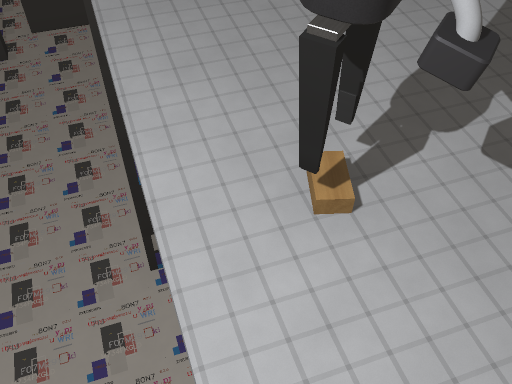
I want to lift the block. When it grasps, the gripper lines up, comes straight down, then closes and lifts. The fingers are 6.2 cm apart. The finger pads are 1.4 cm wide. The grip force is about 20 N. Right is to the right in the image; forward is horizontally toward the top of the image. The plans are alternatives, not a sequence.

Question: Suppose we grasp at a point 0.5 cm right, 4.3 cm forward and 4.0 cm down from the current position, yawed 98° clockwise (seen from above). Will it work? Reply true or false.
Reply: false

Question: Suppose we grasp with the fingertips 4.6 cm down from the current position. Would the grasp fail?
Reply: Yes.

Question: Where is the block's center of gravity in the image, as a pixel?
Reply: [328, 181]

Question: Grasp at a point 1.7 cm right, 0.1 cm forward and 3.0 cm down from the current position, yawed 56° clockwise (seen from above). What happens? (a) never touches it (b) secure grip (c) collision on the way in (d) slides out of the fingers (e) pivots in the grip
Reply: a

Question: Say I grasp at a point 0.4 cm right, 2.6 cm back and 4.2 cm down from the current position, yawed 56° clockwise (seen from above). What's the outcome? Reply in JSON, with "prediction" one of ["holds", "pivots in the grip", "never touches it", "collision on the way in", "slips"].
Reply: {"prediction": "holds"}

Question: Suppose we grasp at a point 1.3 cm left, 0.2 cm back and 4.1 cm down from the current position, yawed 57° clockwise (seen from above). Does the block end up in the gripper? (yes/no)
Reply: no

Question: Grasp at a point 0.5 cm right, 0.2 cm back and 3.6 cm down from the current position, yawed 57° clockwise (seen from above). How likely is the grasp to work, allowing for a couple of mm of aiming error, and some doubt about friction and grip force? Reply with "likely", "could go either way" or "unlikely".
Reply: could go either way

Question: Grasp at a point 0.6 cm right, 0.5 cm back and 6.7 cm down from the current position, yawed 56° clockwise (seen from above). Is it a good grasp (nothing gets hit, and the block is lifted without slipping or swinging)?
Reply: No.
